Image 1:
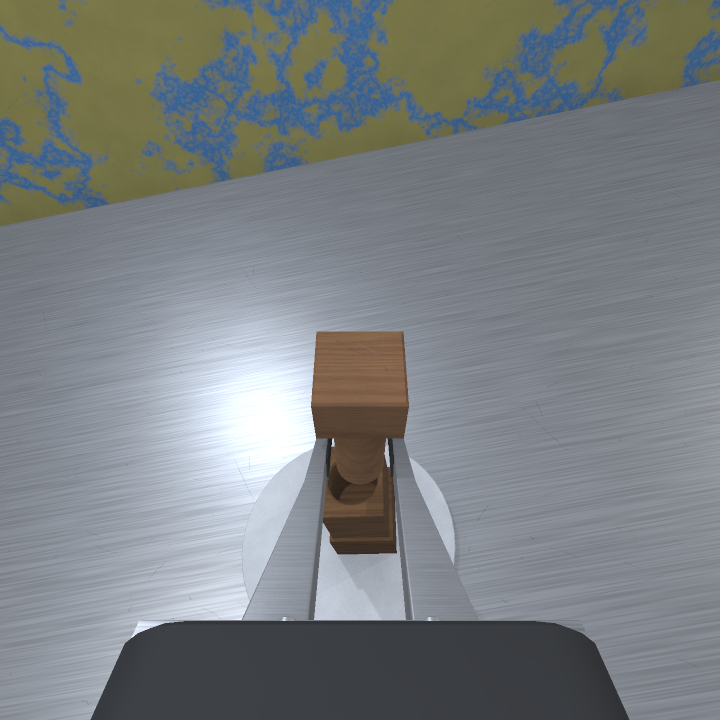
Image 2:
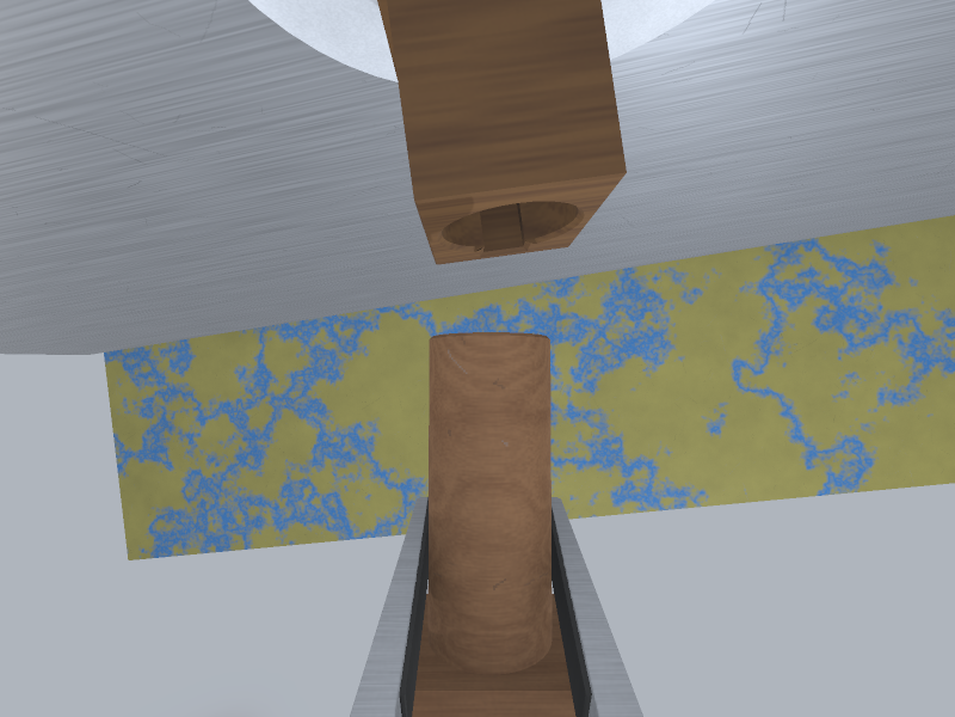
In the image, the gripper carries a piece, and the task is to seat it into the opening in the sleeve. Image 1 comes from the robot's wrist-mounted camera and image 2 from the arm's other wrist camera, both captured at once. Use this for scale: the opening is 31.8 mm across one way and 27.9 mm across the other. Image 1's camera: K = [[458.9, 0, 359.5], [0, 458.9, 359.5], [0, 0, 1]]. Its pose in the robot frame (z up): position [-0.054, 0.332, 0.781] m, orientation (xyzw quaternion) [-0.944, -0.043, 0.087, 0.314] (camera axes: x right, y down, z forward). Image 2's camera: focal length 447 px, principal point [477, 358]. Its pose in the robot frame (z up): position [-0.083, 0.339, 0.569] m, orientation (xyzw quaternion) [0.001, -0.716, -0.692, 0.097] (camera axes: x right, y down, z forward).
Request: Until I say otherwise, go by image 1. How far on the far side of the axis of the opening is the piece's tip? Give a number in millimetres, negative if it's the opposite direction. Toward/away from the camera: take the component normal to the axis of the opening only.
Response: -2.3
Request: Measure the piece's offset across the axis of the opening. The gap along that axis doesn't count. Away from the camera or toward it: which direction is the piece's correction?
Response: Away from the camera.
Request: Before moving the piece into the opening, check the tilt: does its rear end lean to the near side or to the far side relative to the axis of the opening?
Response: Near side
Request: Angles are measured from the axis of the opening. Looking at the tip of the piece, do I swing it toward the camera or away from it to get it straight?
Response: Toward
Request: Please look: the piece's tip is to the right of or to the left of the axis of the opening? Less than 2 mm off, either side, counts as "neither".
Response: Right
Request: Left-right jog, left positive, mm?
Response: 6.8 mm
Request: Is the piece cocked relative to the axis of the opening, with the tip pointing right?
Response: No
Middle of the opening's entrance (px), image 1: [352, 479]
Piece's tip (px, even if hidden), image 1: [359, 462]
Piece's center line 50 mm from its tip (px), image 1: [359, 413]
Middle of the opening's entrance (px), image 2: [510, 230]
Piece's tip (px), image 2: [489, 337]
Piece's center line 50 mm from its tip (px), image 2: [489, 588]
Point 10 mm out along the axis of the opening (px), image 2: [516, 278]
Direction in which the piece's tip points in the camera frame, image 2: [0.00, -1.00, 0.03]
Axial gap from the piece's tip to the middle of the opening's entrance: 21.1 mm
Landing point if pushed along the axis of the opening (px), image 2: [475, 235]
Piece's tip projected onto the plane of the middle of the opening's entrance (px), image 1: [365, 478]
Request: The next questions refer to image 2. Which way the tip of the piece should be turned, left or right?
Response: It should be turned to the left.
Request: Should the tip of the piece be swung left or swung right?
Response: It should be swung left.
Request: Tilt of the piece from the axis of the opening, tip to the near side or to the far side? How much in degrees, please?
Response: Far side, 1°
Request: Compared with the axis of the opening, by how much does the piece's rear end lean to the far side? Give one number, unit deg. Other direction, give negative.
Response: -1
